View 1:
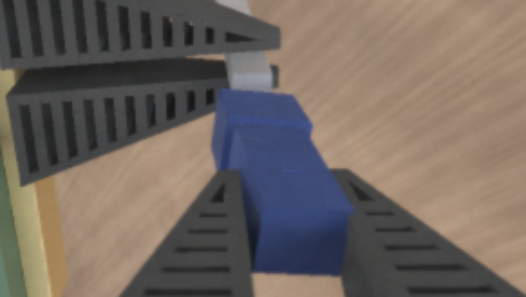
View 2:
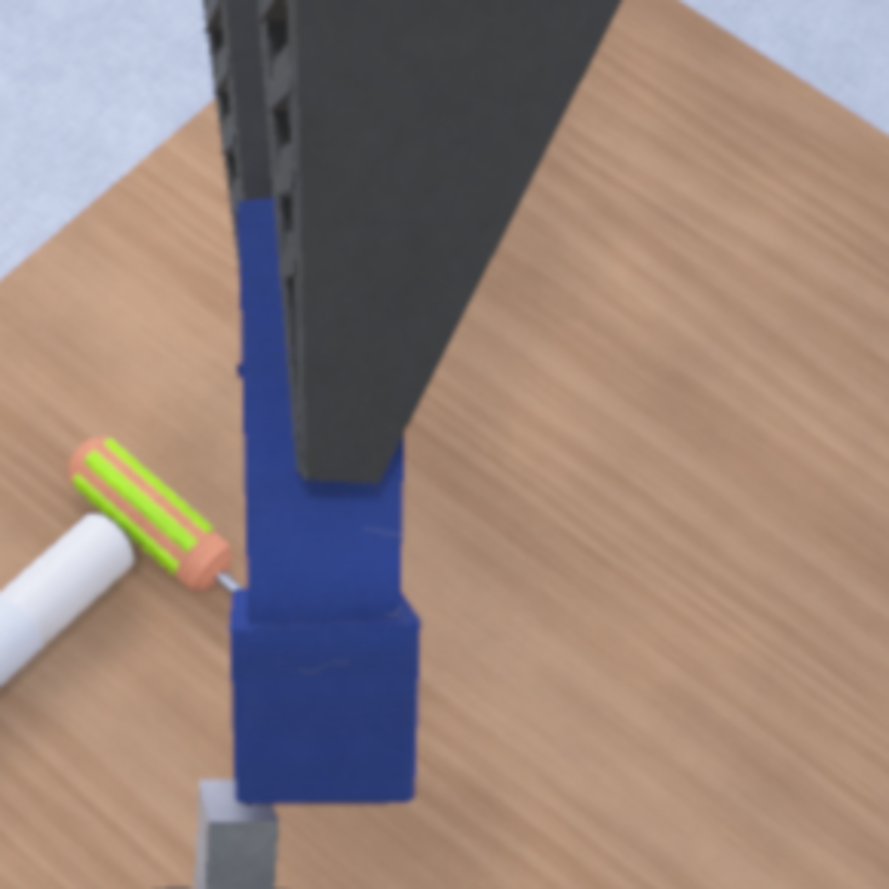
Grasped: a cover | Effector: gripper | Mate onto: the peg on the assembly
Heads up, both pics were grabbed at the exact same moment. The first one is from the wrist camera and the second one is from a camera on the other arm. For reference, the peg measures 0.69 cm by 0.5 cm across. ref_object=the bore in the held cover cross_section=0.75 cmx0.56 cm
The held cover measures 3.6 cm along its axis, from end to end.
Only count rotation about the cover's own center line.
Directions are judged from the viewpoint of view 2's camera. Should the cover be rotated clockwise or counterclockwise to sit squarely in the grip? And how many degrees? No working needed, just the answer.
counterclockwise, 8 degrees
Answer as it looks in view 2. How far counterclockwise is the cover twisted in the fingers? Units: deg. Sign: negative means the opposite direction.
-8
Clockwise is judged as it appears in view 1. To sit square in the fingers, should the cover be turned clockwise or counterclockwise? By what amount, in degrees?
counterclockwise, 8 degrees
